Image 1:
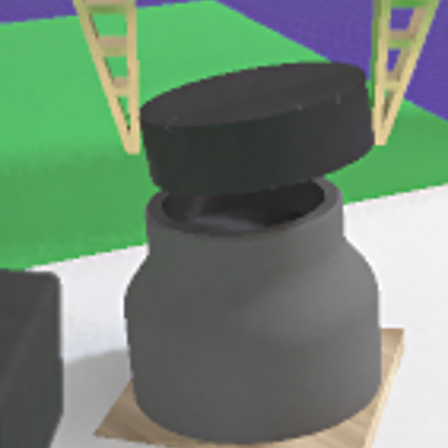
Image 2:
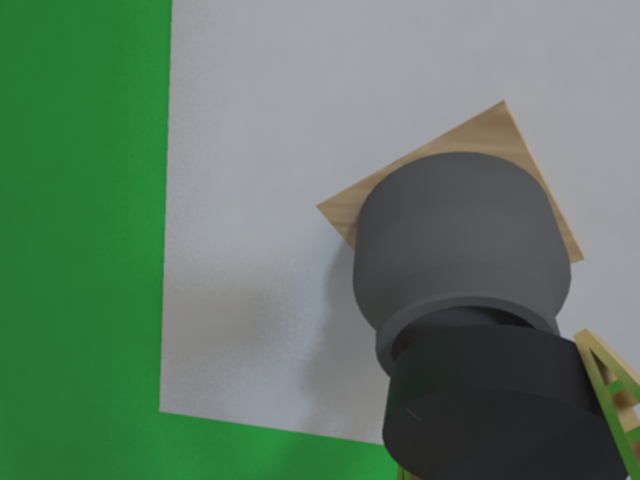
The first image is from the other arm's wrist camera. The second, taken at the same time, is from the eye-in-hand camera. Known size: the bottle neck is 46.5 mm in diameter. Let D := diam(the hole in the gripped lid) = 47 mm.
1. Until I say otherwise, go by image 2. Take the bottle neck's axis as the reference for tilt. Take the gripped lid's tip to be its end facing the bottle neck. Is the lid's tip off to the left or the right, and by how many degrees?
The right, 7°
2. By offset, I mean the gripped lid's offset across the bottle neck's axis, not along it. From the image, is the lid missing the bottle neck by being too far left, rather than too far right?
No
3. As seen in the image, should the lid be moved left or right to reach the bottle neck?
Left
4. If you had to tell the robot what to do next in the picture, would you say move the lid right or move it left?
I'd say move it left.
